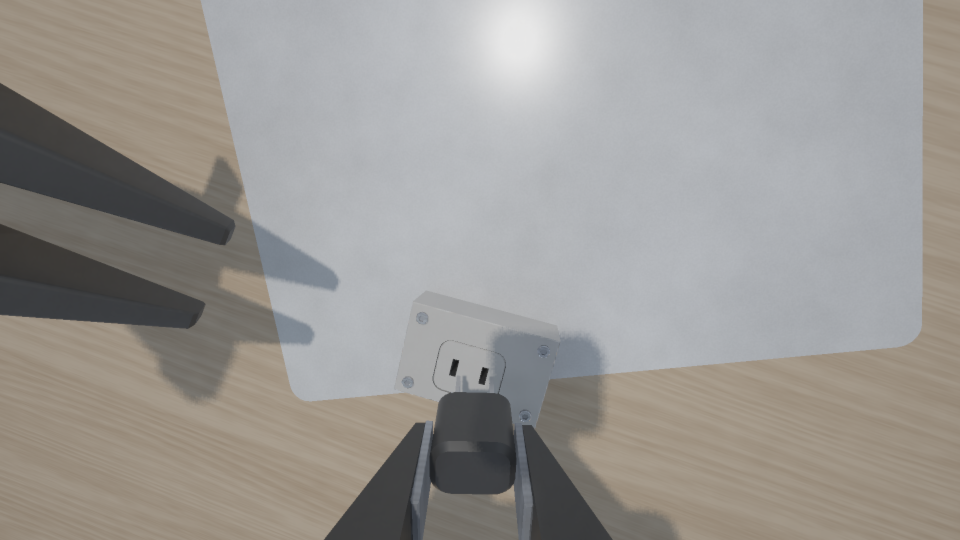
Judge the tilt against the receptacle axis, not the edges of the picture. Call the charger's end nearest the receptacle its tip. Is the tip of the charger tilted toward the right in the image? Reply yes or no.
no

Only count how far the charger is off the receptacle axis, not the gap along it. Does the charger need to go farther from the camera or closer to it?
Farther from the camera, by 1 mm.

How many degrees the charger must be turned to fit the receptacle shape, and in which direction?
12° clockwise

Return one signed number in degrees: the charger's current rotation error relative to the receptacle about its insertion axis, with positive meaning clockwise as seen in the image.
-12

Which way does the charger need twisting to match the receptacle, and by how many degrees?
Clockwise, 12°

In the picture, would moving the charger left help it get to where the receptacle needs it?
Yes

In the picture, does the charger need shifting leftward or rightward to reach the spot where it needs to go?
It needs shifting leftward.

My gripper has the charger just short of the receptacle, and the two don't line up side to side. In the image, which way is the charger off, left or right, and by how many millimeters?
Right, 4 mm

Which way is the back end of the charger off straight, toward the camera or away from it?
Away from the camera, by 6°.
